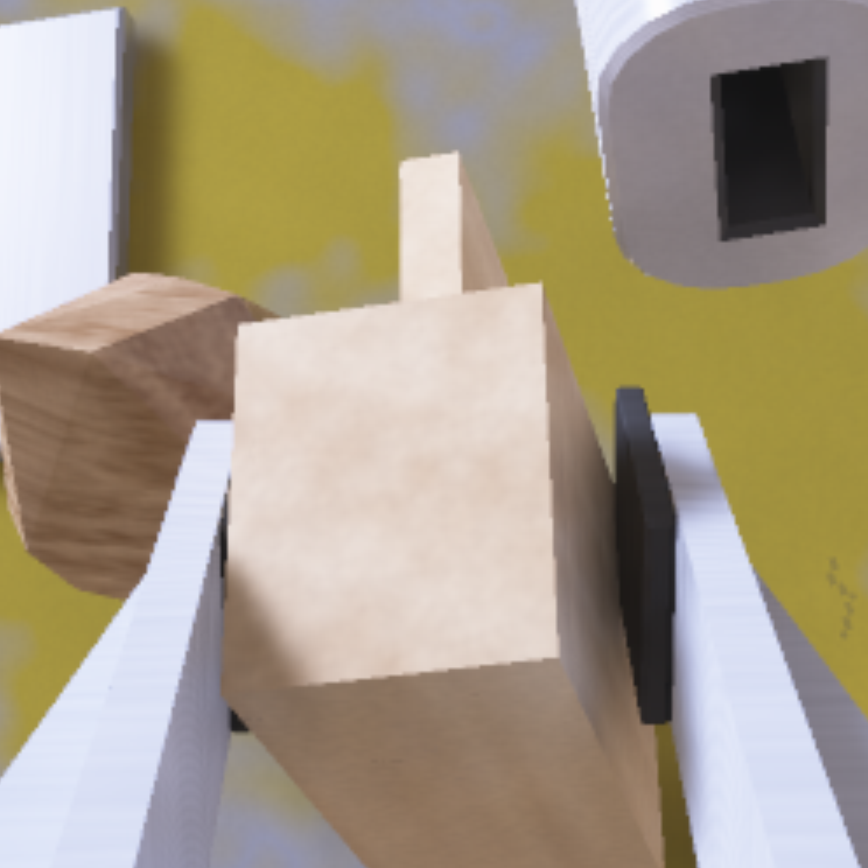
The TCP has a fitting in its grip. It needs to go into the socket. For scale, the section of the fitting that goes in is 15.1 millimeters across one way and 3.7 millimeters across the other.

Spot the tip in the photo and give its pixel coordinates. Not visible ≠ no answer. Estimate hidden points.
(456, 221)
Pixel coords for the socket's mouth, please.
(770, 154)
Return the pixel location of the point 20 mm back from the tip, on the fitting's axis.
(462, 496)
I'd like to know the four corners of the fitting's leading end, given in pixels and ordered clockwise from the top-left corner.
(402, 160), (458, 152), (506, 278), (455, 285)
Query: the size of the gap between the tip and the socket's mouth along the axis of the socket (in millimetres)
1.8
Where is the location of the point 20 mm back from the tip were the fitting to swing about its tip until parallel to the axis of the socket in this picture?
(488, 497)
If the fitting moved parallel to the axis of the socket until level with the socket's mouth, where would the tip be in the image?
(454, 199)
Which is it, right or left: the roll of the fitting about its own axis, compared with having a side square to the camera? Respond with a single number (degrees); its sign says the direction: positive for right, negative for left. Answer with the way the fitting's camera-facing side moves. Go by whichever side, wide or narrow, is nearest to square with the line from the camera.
-12
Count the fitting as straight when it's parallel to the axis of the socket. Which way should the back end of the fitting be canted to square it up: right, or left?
It should be canted right.
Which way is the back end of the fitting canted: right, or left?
It's canted left.
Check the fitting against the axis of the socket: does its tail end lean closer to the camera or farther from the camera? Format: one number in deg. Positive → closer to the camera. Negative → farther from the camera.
1
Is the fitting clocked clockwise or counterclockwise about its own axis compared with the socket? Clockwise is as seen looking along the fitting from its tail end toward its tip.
counterclockwise
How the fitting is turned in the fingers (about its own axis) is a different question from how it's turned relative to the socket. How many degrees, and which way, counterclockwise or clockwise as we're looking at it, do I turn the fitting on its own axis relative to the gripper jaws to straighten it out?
13 degrees clockwise
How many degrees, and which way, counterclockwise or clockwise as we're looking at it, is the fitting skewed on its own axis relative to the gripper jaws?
13 degrees counterclockwise
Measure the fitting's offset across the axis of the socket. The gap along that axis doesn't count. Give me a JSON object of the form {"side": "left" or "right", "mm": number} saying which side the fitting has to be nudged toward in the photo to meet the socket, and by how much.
{"side": "right", "mm": 20.7}
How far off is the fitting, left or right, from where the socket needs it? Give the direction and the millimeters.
20.7 mm left
